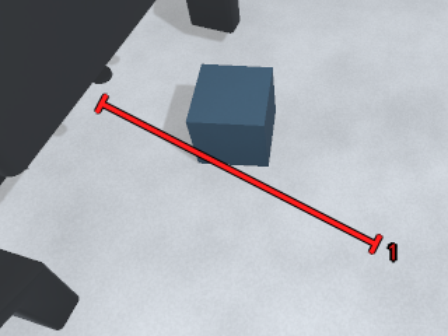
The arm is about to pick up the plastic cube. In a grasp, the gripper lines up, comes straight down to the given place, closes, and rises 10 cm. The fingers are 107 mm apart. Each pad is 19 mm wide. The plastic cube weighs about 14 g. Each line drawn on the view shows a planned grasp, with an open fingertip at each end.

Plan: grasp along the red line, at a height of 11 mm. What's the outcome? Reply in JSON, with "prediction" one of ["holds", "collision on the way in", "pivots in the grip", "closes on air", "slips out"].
{"prediction": "slips out"}
